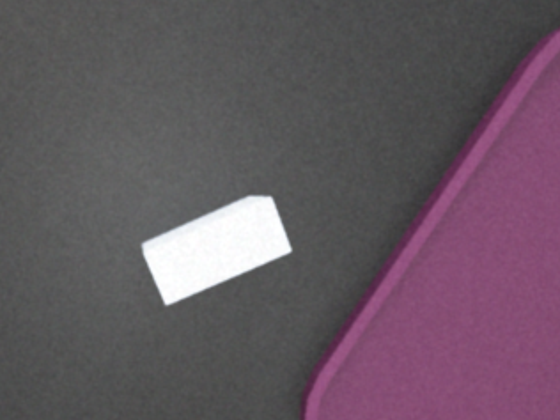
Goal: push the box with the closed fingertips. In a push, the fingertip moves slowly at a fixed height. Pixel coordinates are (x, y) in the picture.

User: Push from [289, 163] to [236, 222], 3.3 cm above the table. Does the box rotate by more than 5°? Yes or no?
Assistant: No
